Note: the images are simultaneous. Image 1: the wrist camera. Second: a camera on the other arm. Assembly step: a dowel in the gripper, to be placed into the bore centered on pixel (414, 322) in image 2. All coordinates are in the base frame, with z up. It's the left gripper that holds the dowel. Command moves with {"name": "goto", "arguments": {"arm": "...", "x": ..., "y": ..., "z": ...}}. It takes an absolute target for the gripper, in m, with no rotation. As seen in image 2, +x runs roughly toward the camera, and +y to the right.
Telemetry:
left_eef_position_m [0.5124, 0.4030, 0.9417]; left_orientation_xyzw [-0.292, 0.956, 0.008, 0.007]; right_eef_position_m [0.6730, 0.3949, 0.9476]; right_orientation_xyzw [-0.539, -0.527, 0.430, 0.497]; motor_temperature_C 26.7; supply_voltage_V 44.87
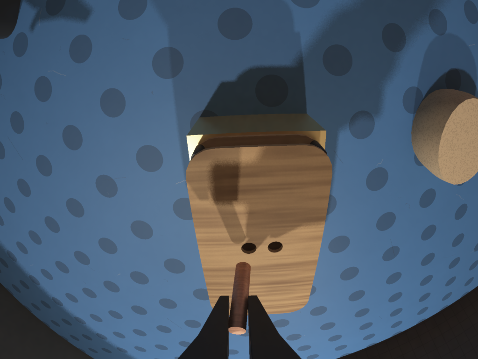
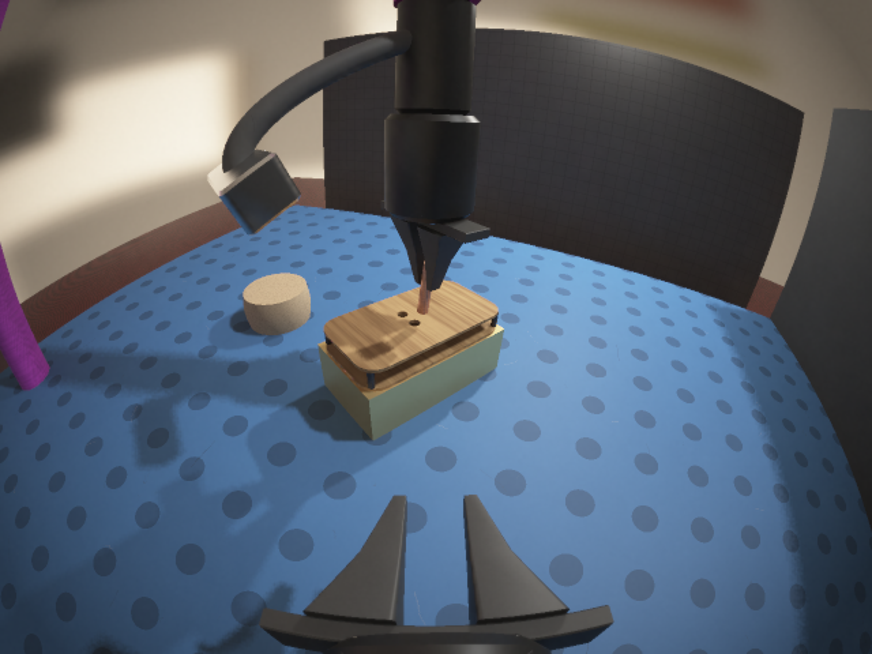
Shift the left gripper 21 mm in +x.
{"name": "goto", "arguments": {"arm": "left", "x": 0.5334, "y": 0.4030, "z": 0.9417}}
